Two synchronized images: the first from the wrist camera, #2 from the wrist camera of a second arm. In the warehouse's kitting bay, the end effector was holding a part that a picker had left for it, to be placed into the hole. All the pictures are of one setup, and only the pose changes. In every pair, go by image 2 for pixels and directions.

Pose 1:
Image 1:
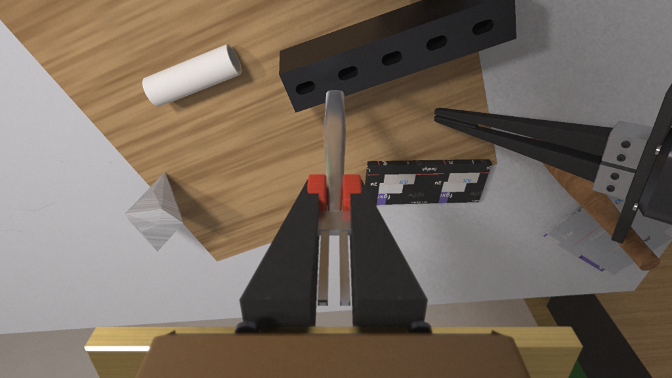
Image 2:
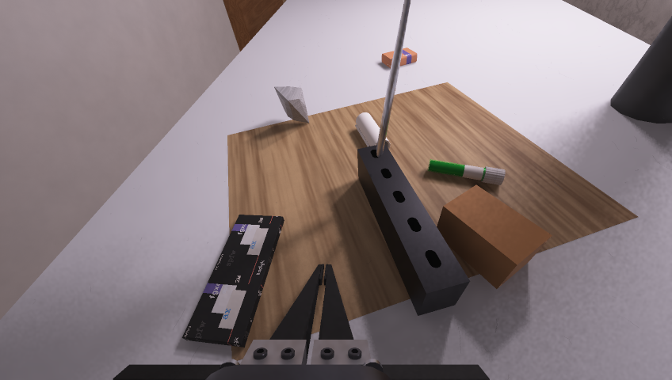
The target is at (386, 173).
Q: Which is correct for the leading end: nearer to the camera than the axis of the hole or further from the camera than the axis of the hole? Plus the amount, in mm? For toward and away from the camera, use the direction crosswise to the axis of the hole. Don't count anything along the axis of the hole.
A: further, 8.1 mm
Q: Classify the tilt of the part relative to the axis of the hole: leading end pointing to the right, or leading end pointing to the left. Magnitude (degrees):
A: left, 7.2°
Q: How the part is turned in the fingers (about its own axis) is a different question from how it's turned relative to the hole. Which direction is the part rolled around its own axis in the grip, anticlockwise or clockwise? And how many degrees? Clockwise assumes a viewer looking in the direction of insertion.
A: 0.0°
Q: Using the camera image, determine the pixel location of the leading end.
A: (378, 155)
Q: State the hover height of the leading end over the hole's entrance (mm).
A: 11.8 mm

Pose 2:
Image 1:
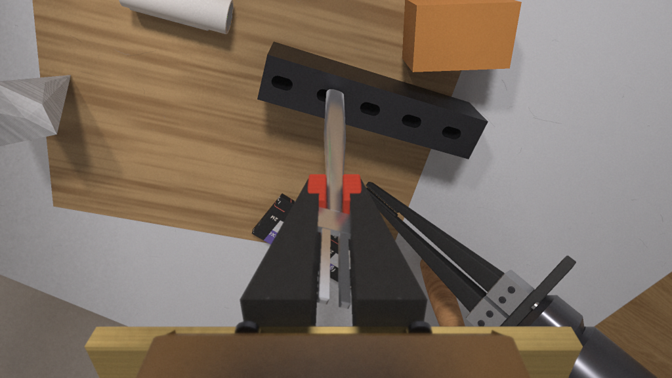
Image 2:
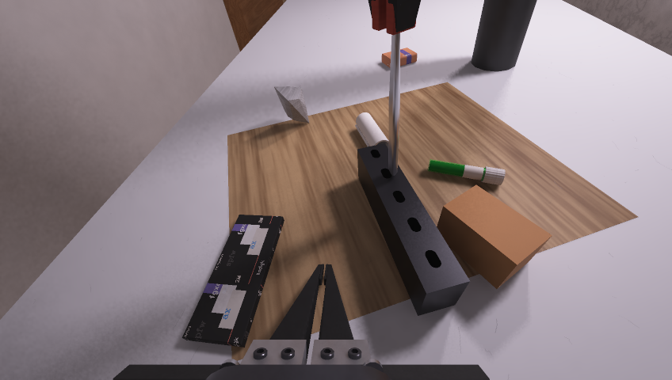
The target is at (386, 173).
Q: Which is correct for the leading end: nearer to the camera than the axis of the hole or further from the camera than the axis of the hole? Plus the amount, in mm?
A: nearer, 1.6 mm
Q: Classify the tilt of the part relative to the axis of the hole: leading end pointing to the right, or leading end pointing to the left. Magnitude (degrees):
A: right, 2.5°
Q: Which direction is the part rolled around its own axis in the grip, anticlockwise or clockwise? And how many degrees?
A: clockwise, 16.2°
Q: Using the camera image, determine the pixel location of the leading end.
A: (392, 173)
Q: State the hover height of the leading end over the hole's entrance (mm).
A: 2.0 mm

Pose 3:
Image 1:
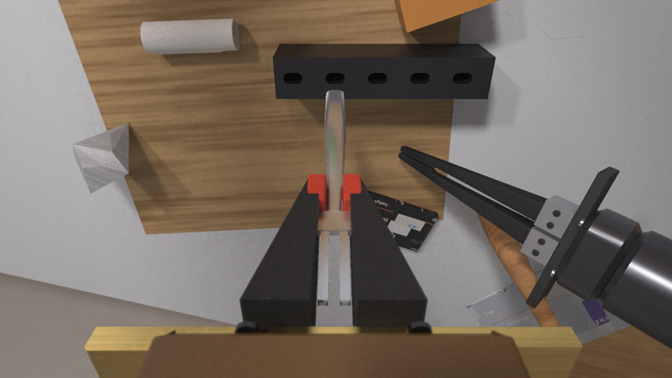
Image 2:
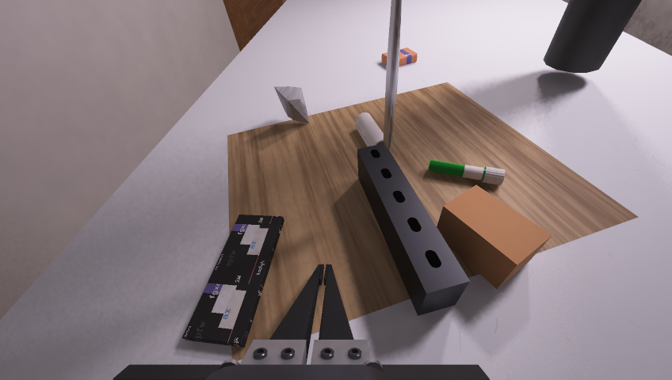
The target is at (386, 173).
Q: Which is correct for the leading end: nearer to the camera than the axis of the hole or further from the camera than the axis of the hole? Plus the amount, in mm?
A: 0.0 mm
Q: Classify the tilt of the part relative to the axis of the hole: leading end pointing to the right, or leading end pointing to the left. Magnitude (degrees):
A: 0.0°
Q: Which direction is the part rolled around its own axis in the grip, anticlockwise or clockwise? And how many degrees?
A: 0.0°
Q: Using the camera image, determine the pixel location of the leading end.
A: (387, 146)
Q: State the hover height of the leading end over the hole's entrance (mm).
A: 26.3 mm

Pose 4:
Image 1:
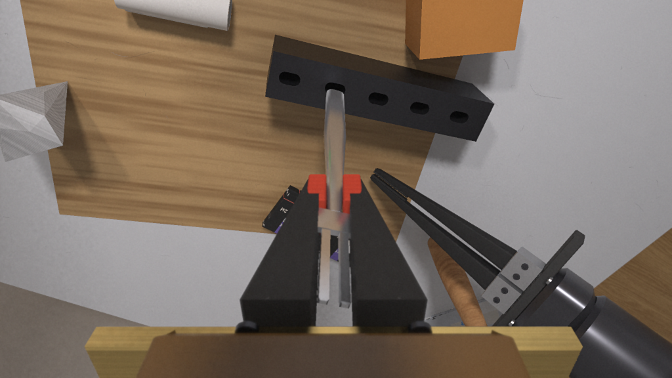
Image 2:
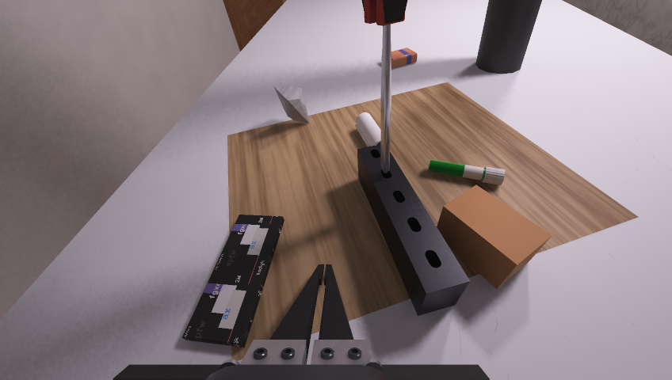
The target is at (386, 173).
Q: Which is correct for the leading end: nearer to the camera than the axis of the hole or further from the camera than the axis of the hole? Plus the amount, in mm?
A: nearer, 0.4 mm
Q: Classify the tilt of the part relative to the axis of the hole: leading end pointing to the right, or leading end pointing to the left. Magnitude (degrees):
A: right, 2.0°
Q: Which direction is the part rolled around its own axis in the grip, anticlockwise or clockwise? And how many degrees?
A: clockwise, 14.2°
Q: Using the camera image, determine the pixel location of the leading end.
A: (385, 171)
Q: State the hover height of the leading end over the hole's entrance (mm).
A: 2.6 mm

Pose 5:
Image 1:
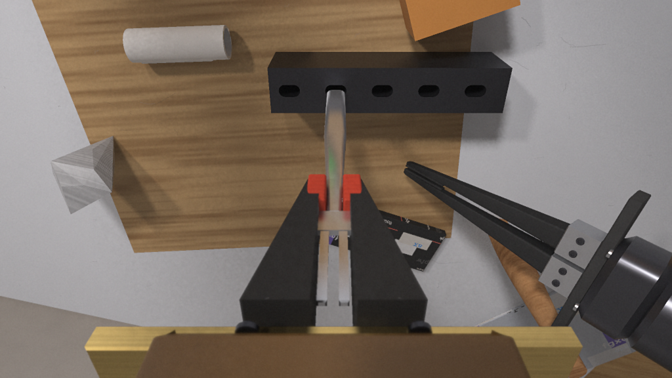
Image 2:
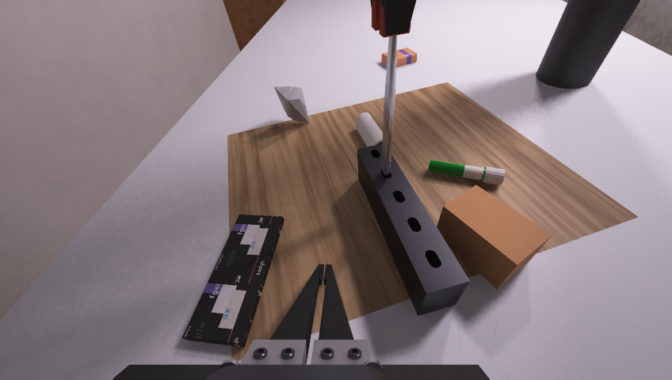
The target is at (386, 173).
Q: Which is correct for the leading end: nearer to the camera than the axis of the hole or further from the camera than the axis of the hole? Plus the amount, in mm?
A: nearer, 0.2 mm
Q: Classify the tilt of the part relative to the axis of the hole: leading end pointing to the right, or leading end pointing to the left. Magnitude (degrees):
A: right, 0.1°
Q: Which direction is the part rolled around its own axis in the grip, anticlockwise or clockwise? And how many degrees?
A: 0.0°
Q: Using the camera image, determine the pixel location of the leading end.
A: (385, 172)
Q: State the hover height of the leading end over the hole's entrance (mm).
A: 0.6 mm

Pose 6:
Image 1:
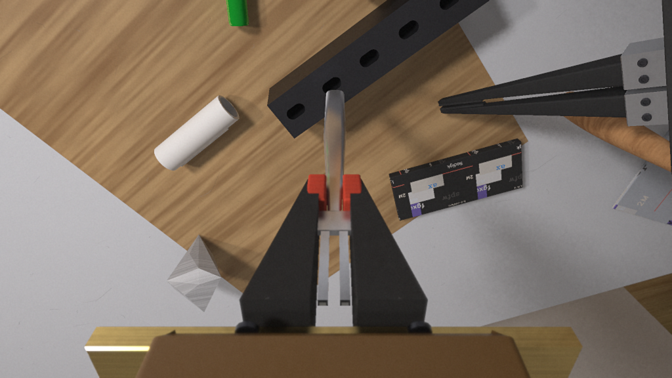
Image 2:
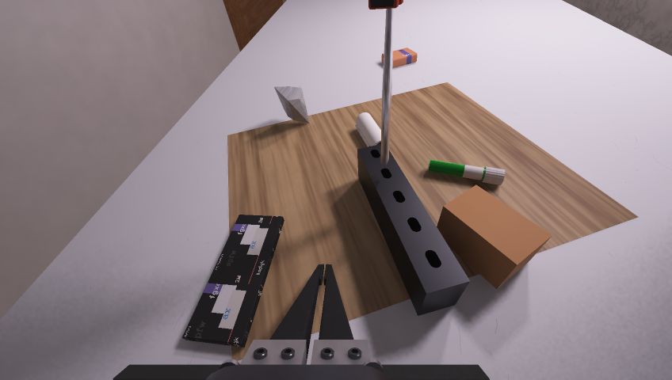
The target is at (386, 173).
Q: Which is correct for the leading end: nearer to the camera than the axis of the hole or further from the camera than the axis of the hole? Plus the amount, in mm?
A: nearer, 0.7 mm
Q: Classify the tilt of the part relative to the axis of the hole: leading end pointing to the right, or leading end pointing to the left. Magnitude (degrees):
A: right, 0.9°
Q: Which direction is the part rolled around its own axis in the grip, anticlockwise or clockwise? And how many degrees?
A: 0.0°
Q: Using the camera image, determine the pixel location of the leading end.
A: (384, 164)
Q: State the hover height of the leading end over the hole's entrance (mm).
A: 9.5 mm
